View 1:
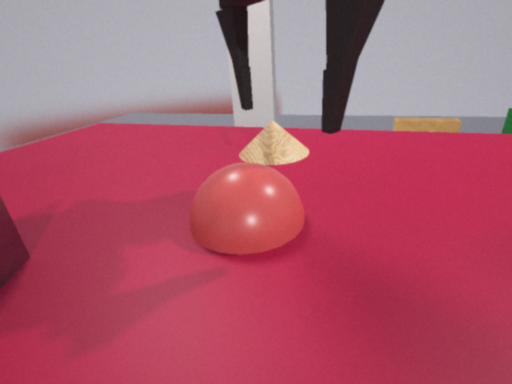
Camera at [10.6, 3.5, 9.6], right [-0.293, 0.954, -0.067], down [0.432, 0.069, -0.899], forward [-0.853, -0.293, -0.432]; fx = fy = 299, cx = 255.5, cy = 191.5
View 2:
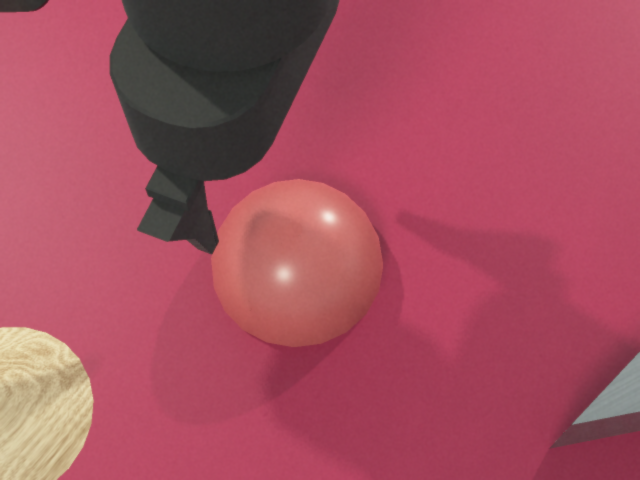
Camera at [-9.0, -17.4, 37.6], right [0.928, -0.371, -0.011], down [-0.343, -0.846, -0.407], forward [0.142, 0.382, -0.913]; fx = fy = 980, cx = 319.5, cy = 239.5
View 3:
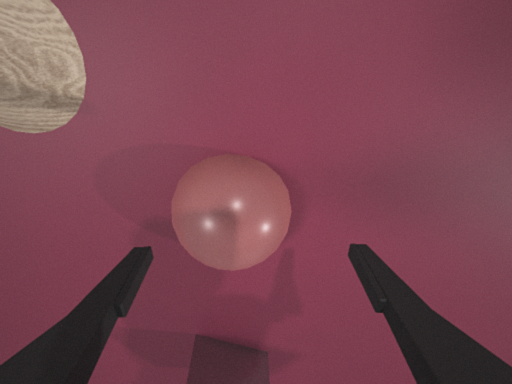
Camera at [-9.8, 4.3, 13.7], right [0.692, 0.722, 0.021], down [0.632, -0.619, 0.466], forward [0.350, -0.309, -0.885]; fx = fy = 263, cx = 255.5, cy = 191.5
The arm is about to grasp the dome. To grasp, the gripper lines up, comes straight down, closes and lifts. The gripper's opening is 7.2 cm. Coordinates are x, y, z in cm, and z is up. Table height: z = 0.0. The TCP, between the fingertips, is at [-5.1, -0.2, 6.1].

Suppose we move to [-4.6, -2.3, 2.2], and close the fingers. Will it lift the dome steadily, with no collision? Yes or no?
No
